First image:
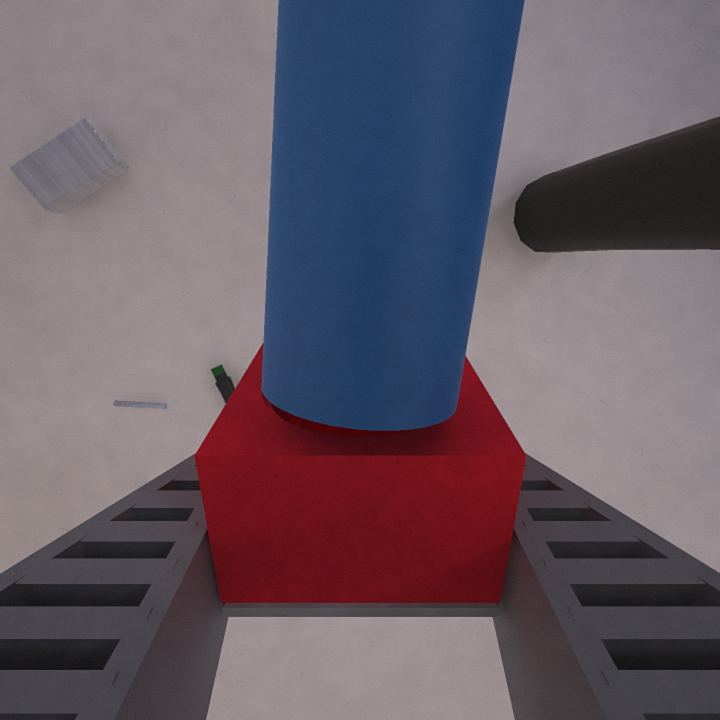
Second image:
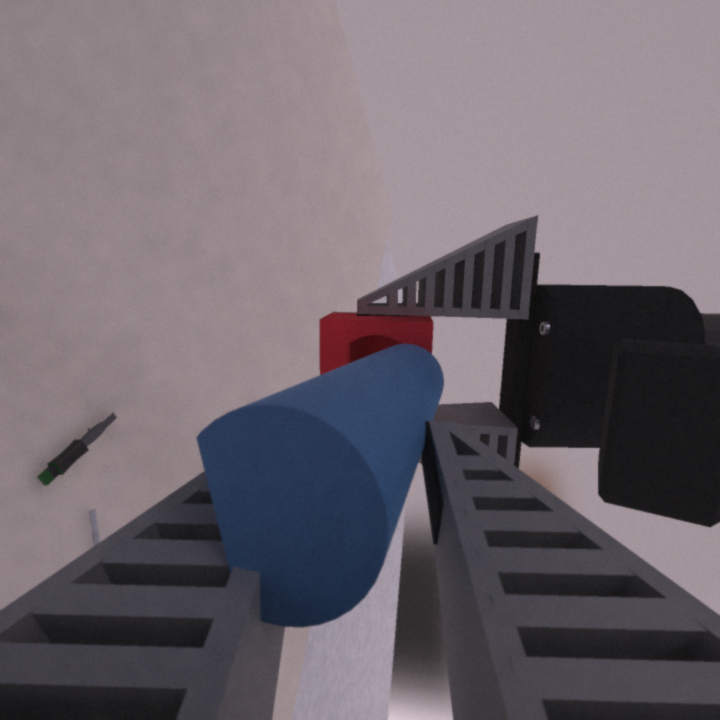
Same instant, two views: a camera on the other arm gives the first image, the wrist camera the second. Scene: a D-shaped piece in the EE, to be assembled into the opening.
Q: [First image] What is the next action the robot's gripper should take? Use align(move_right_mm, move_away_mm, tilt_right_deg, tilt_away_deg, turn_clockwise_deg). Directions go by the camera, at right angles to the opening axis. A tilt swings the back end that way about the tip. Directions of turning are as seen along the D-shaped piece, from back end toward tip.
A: align(0.1, 10.7, -6, -8, 16)
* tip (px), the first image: (359, 390)
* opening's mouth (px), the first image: (360, 383)
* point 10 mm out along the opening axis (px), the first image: (360, 321)
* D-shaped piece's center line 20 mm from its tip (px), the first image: (376, 229)
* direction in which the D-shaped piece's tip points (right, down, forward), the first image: [-0.10, 0.96, 0.25]
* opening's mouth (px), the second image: (374, 376)
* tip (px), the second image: (405, 381)
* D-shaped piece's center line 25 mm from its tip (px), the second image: (392, 394)
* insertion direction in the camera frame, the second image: [0.11, -0.20, 0.97]
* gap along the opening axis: 0.4 cm
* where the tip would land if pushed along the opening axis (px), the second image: (405, 377)
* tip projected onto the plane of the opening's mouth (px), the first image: (359, 418)
